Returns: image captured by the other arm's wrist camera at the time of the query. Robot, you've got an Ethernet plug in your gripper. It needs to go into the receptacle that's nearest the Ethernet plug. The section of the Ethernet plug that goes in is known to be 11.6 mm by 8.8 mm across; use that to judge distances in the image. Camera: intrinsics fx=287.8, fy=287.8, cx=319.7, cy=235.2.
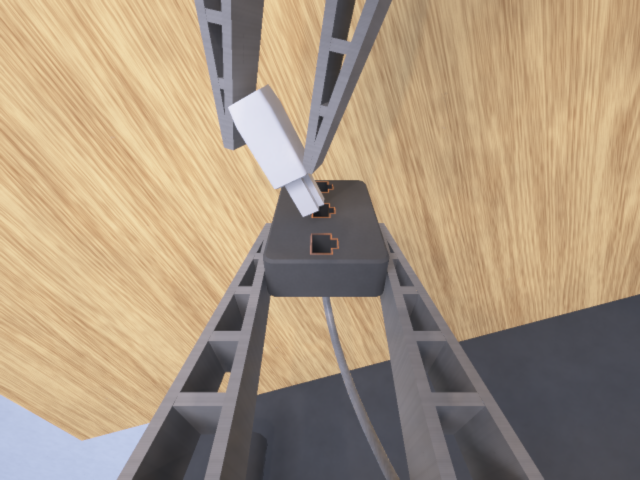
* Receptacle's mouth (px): x=321, y=210
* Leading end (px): x=311, y=207
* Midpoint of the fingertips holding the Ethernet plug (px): x=274, y=155
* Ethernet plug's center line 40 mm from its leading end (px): x=256, y=108
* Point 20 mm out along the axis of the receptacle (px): x=321, y=165
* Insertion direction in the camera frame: [0.00, 0.83, 0.56]
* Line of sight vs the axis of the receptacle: 61.2°
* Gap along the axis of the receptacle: 5.5 mm
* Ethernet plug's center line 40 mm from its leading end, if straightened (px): x=309, y=95
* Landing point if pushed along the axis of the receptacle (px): x=312, y=219
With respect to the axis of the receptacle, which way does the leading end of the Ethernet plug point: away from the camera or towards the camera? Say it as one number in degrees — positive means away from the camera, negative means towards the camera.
-1.9
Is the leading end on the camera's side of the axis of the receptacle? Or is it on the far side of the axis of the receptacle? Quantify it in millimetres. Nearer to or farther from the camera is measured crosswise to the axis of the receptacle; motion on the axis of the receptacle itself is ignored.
Camera's side, 7.0 mm
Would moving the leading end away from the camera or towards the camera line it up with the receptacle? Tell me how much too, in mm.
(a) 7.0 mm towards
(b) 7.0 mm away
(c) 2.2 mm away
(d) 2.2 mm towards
b
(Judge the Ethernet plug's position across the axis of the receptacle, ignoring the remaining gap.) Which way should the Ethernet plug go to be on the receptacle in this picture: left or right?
right
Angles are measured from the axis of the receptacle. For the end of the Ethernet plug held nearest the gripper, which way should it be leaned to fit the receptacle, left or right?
right
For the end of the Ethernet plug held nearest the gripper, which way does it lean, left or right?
left
